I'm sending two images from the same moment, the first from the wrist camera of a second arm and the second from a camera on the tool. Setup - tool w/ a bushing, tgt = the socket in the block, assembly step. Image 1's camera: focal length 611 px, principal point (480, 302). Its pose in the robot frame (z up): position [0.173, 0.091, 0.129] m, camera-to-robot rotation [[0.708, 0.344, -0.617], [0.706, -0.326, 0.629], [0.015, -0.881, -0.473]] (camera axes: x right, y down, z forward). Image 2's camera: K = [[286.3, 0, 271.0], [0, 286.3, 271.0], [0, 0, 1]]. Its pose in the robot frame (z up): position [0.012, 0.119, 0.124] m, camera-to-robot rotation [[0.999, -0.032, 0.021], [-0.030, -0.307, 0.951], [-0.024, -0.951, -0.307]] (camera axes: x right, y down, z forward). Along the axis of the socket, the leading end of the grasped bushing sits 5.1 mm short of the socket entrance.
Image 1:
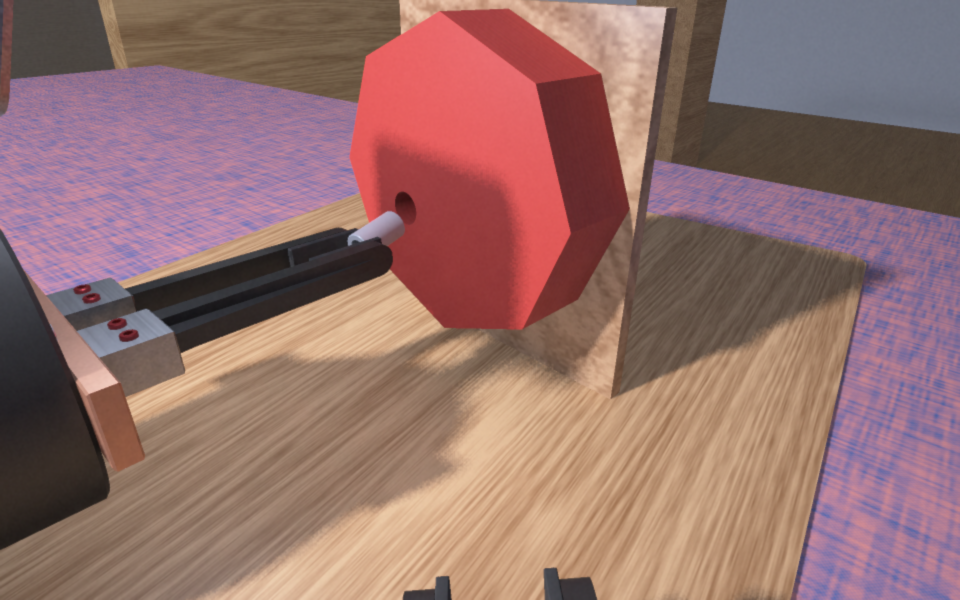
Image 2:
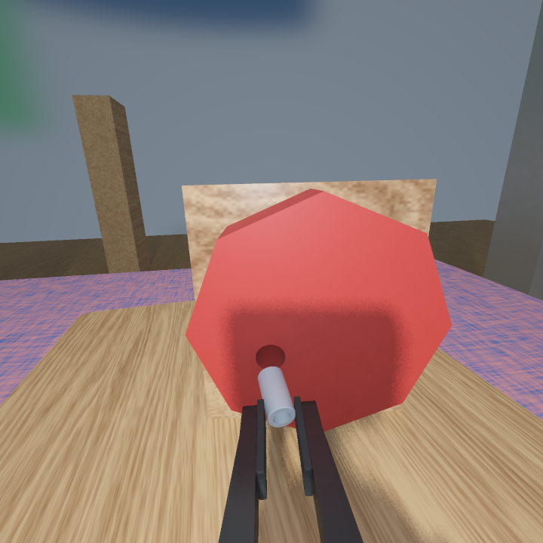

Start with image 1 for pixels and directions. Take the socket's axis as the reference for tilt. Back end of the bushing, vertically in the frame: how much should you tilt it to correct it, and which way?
13°, up

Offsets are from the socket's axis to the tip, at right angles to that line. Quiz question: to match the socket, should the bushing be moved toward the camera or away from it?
Toward it

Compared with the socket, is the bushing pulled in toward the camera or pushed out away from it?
Pushed out

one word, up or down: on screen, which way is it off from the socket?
down
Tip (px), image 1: (393, 224)
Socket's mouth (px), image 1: (405, 208)
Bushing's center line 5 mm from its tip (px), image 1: (384, 230)
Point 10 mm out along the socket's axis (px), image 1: (382, 215)
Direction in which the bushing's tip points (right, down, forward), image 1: [0.56, -0.52, 0.65]
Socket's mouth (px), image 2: (270, 357)
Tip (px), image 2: (270, 376)
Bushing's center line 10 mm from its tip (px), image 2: (276, 397)
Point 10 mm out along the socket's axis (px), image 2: (271, 374)
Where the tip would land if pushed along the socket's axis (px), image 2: (269, 367)
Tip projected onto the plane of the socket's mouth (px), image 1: (405, 220)

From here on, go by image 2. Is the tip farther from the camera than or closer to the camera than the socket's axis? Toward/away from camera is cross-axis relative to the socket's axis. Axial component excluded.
Farther

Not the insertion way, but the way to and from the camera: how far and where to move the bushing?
4.7 mm closer to the camera
